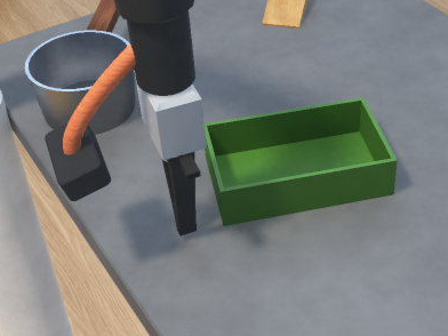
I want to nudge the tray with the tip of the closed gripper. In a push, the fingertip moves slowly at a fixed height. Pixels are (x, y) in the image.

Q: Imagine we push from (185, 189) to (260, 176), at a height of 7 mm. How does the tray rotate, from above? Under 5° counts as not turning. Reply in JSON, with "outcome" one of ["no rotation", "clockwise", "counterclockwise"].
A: {"outcome": "no rotation"}
